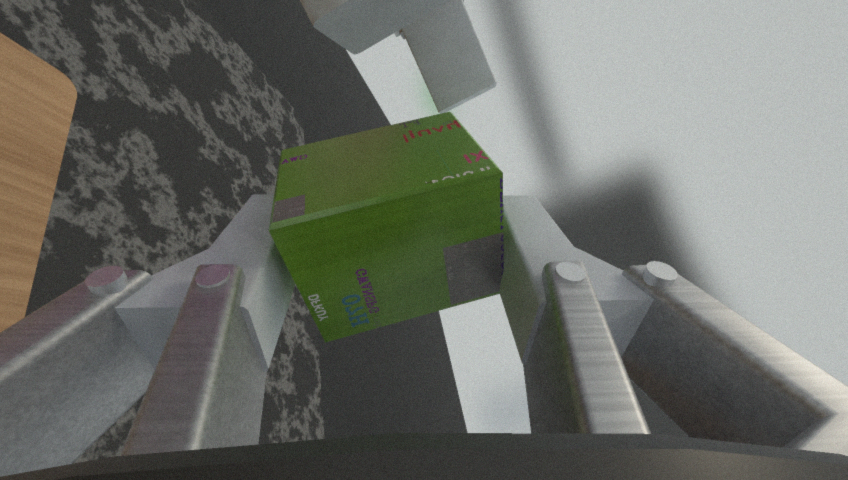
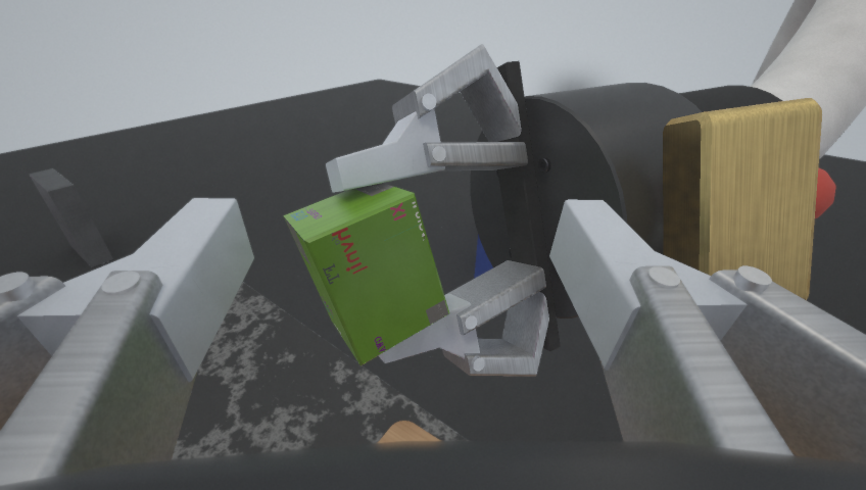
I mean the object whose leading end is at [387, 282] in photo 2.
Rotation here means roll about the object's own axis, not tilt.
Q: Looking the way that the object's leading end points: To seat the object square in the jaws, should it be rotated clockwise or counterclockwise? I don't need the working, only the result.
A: Counterclockwise
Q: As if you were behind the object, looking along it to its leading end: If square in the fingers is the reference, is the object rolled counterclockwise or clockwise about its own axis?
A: Clockwise
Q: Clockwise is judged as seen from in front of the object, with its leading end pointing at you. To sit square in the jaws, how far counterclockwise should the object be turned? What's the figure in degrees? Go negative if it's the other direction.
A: -10
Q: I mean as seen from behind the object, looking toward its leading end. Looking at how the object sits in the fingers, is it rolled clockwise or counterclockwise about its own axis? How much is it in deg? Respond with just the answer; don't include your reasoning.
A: Clockwise, 10°
